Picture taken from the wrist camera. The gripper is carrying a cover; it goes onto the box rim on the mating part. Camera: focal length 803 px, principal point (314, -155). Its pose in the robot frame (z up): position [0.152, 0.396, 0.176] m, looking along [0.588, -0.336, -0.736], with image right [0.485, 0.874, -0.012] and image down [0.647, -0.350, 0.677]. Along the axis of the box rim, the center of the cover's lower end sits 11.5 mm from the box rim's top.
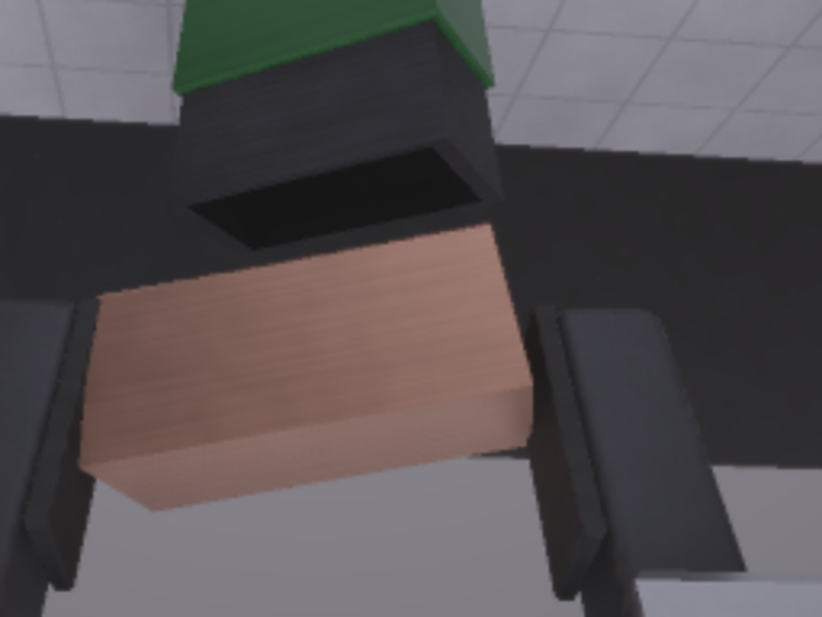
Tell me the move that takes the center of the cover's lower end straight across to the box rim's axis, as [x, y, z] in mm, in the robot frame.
[0.0, 3.7, 0.0]

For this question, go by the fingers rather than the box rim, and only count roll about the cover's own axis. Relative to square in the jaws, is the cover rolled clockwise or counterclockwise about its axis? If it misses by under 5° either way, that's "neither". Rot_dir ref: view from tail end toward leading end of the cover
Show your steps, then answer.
Across its leading end, its midline runs from (128, 331) to (492, 264)
Square in the fingers, that would run from (121, 320) to (490, 276)
So it's rolled about 10° counterclockwise
Final answer: Counterclockwise

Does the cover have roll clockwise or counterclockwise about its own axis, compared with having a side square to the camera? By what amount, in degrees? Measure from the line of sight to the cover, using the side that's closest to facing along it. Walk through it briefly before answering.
Across its leading end, its midline runs from (128, 331) to (492, 264)
Square to the camera, that would run from (122, 322) to (490, 274)
So it's rolled about 8° counterclockwise
Final answer: Counterclockwise, 8°

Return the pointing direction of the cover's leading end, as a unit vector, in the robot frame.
[-0.04, -0.12, -0.99]

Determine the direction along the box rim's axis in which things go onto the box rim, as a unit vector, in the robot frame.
[0.00, 0.00, -1.00]

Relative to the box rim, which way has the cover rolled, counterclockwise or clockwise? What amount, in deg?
Clockwise, 19°

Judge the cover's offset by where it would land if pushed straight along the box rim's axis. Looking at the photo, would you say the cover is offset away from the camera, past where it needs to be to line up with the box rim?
Yes

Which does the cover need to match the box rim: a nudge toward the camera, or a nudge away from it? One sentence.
It needs a nudge toward the camera.

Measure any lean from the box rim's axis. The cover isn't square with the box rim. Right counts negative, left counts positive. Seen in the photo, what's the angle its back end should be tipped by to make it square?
7°

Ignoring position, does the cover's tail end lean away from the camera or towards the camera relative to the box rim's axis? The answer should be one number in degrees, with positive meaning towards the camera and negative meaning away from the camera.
1

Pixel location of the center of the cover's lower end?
(309, 297)

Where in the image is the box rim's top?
(333, 203)

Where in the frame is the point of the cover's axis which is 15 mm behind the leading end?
(322, 435)

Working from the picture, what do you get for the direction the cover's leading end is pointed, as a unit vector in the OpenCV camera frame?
[-0.11, -0.65, 0.75]

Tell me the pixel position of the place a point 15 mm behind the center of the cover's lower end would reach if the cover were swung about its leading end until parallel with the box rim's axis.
(306, 437)

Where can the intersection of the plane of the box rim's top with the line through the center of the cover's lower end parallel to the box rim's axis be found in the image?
(310, 209)

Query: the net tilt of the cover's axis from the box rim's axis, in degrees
7°
